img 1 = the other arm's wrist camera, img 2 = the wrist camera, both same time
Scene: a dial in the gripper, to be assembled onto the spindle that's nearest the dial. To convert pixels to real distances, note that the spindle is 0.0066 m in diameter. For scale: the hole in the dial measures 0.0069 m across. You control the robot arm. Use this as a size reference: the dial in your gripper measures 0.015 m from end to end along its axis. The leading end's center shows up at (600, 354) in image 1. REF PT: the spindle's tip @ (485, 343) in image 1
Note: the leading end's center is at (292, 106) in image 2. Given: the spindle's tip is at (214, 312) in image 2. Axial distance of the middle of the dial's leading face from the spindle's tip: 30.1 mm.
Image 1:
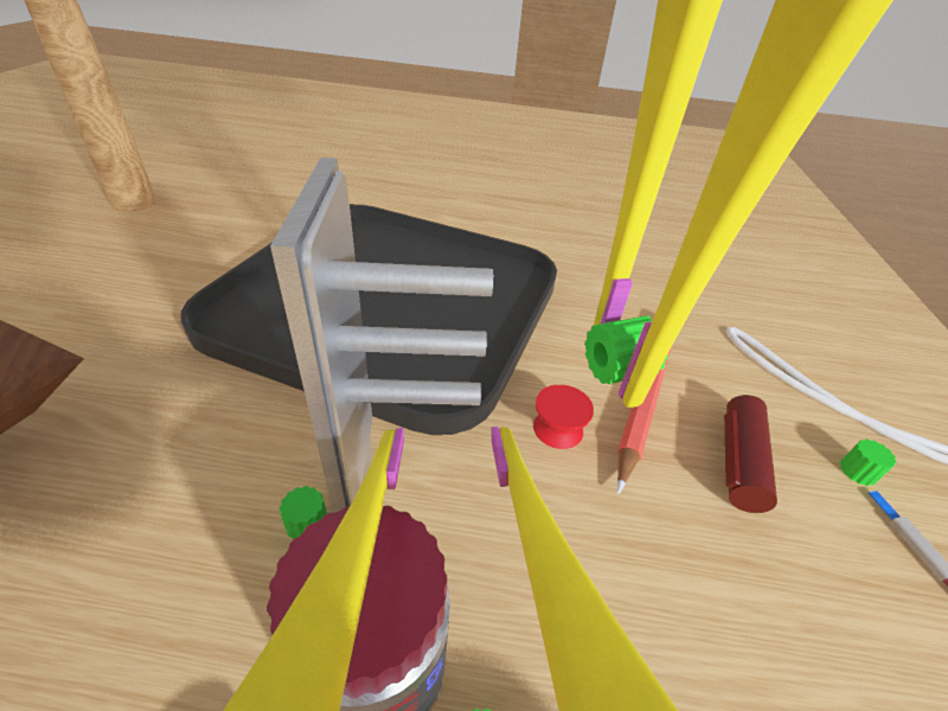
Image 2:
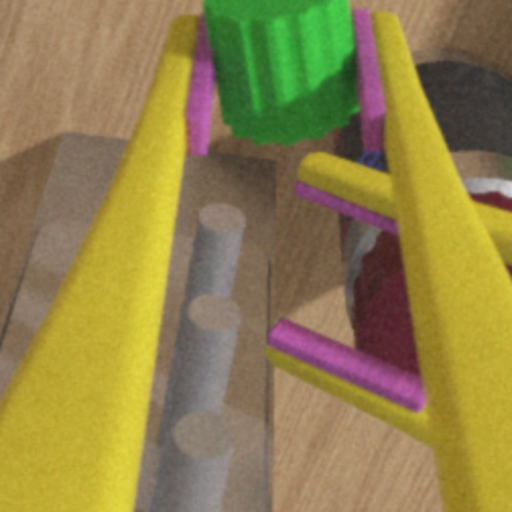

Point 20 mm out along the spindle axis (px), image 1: (559, 346)
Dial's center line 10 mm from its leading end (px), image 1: (632, 348)
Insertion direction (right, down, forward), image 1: [-1.00, -0.04, -0.07]
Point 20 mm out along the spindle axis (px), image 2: (241, 171)
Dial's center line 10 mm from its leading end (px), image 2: (280, 28)
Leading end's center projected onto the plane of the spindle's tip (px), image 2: (247, 323)
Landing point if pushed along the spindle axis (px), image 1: (486, 350)

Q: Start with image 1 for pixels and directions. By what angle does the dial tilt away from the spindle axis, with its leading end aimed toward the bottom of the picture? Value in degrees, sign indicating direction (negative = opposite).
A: 12

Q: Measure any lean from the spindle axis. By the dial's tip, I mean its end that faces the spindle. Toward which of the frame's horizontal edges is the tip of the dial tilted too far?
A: Toward the bottom edge

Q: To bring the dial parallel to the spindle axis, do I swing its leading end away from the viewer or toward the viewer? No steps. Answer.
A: Away

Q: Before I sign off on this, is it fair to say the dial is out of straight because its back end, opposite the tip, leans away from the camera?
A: Yes

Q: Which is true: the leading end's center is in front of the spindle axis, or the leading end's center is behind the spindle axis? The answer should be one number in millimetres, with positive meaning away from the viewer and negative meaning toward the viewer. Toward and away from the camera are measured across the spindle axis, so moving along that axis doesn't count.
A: -4.0
